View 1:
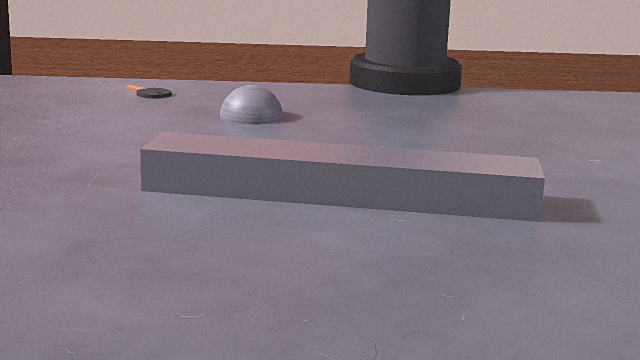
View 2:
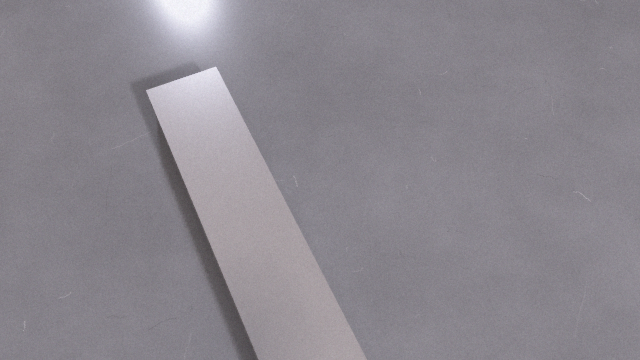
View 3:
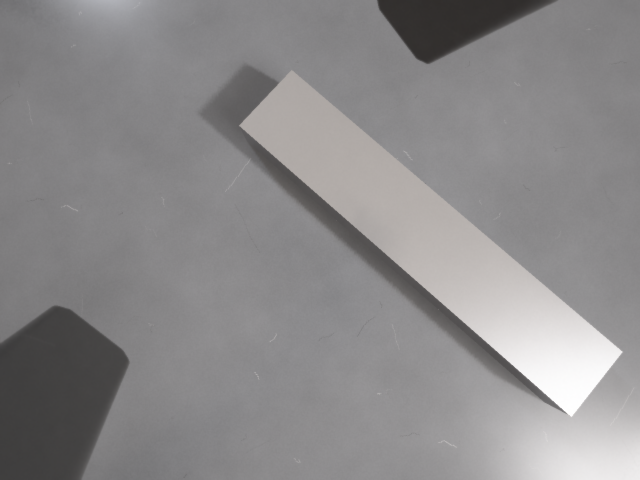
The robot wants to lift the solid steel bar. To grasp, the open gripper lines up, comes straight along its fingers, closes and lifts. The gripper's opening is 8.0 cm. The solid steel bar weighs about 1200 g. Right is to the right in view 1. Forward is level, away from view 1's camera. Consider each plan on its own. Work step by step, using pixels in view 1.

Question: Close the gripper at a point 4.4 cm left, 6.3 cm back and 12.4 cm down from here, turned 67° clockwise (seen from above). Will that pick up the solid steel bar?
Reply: Open fingertips: (268, 202) and (431, 196)
Their height above the table: 0.7 cm
Way in: a finger hits the solid steel bar at (429, 160).
Answer: No.

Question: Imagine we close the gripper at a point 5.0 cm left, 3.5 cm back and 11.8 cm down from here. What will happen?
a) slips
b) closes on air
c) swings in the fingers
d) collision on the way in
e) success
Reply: Open fingertips: (325, 194) and (351, 151)
Their height above the table: 1.2 cm
Way in: clear.
The fingers overlap it by 1.3 cm from their tips.
Width at the pads: 3.7 cm
Once gripped, the pads press on it head-on.
Weight: about 1200 g
Center of mass: (340, 174)
The pads can hold that.
Answer: e

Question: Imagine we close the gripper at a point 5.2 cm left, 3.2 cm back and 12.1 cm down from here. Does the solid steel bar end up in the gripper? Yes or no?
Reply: Open fingertips: (319, 197) and (345, 153)
Their height above the table: 1.0 cm
Way in: clear.
The fingers overlap it by 1.5 cm from their tips.
Width at the pads: 3.6 cm
Once gripped, the pads press on it head-on.
Weight: about 1200 g
Center of mass: (340, 174)
The pads can hold that.
Answer: Yes

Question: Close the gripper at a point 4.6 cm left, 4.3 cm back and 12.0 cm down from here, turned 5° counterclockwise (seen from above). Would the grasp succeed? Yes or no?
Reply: Open fingertips: (341, 205) and (350, 158)
Their height above the table: 1.1 cm
Way in: clear.
The fingers overlap it by 1.5 cm from their tips.
Width at the pads: 3.6 cm
Once gripped, the pads press on it head-on.
Weight: about 1200 g
Center of mass: (340, 174)
The pads can hold that.
Answer: Yes

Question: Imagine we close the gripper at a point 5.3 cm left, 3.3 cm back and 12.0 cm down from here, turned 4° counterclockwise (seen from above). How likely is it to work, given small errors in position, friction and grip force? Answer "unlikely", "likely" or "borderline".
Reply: Open fingertips: (323, 197) and (338, 152)
Their height above the table: 1.1 cm
Way in: clear.
The fingers overlap it by 1.5 cm from their tips.
Width at the pads: 3.6 cm
Once gripped, the pads press on it head-on.
Weight: about 1200 g
Center of mass: (340, 174)
The pads can hold that.
Answer: likely

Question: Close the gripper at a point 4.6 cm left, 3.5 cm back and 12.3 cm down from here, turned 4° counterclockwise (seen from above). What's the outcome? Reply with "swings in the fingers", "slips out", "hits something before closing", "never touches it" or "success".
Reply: Open fingertips: (339, 204) and (352, 158)
Their height above the table: 0.8 cm
Way in: clear.
The fingers overlap it by 1.8 cm from their tips.
Width at the pads: 3.6 cm
Once gripped, the pads press on it head-on.
Weight: about 1200 g
Center of mass: (340, 174)
The pads can hold that.
Answer: success
